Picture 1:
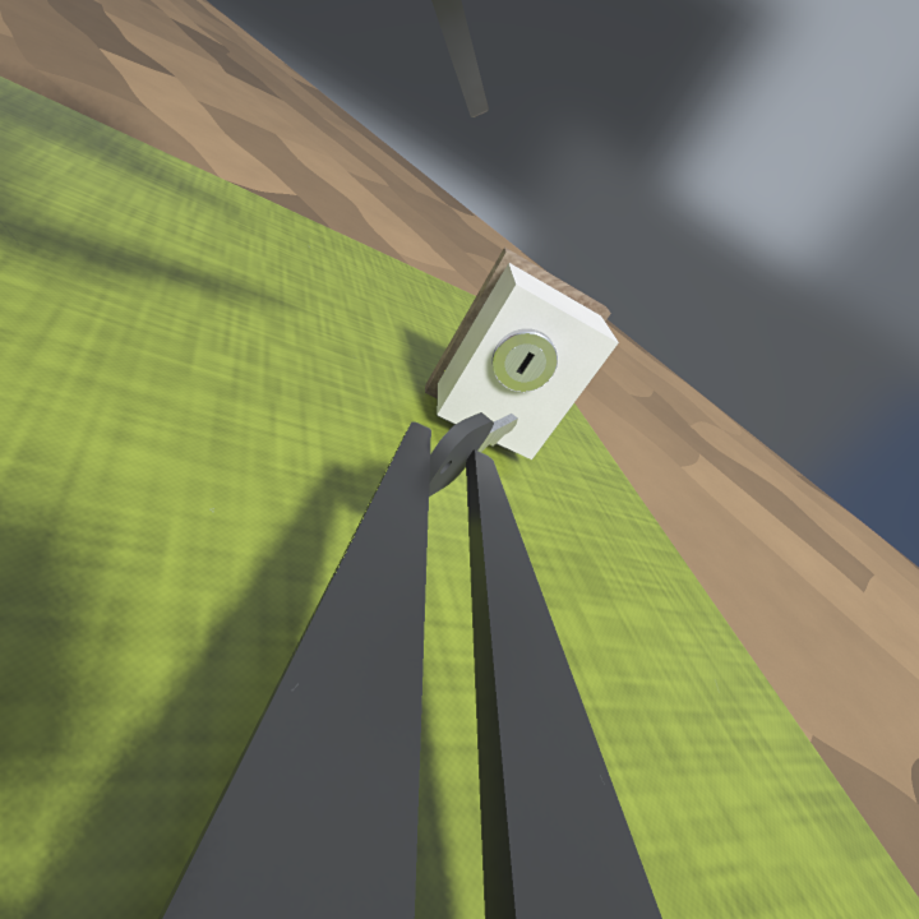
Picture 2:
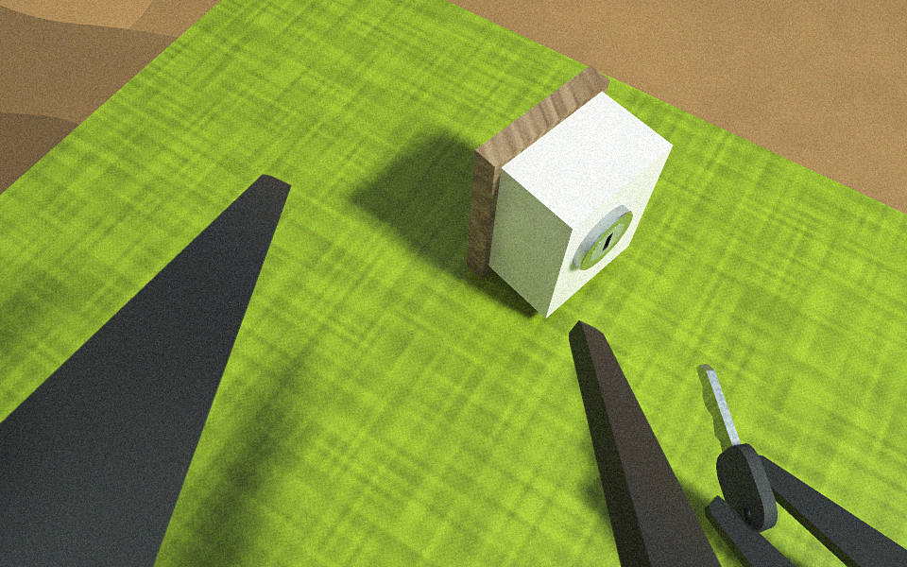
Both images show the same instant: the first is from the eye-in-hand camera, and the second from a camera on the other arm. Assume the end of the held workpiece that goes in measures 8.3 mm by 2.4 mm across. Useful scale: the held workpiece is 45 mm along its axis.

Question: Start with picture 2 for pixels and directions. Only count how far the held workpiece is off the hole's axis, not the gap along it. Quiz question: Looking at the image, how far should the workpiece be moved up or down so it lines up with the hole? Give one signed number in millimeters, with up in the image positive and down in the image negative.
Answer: +9 mm

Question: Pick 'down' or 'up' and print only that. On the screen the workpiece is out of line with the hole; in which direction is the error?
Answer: down

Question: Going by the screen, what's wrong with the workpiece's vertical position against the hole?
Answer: It's low

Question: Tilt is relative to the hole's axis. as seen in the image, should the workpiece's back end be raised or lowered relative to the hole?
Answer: it should be raised.

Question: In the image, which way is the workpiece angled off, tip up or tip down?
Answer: Tip up

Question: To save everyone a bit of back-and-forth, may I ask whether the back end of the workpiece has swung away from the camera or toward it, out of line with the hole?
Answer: Toward
